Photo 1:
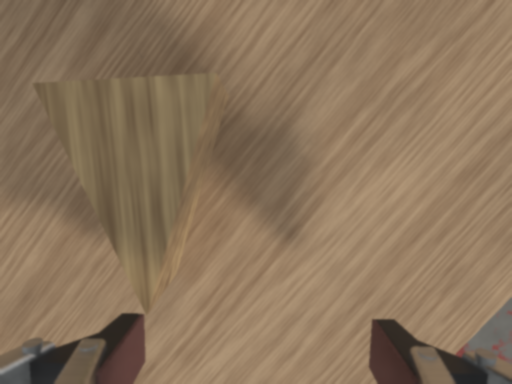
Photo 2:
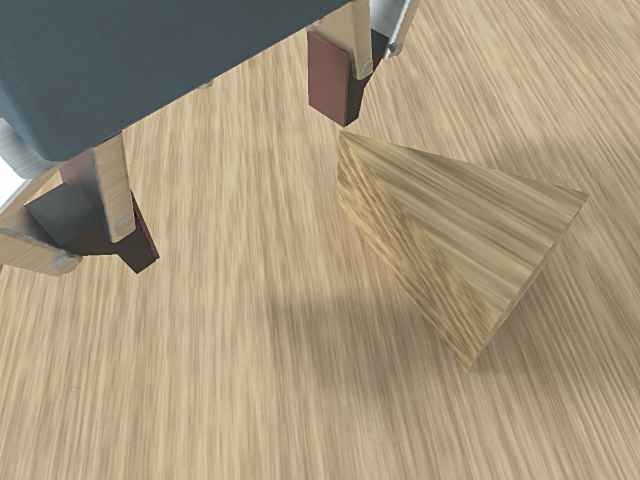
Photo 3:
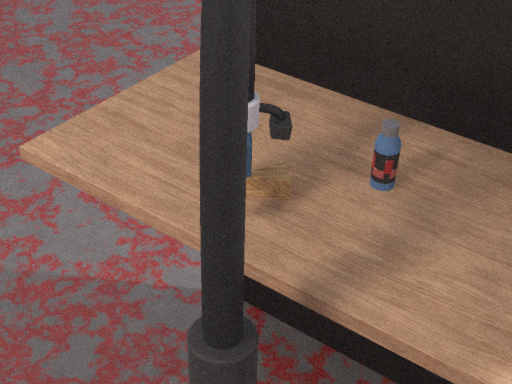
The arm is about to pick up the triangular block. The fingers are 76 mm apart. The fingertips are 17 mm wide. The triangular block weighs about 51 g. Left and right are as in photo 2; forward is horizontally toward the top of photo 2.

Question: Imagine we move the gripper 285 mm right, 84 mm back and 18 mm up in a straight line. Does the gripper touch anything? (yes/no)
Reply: yes
